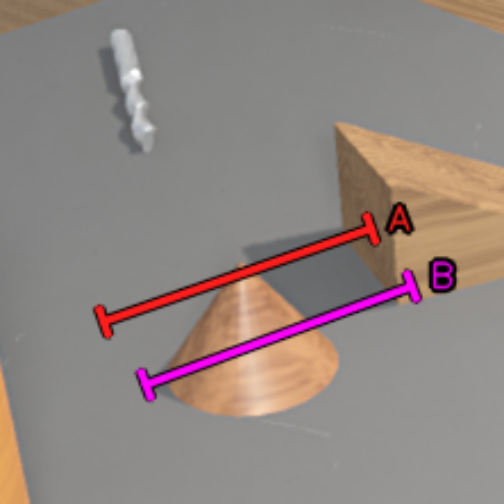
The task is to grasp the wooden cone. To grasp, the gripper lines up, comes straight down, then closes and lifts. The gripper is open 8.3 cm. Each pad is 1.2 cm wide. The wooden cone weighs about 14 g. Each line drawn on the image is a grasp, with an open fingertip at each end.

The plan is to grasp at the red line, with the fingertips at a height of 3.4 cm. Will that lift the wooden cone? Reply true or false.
false
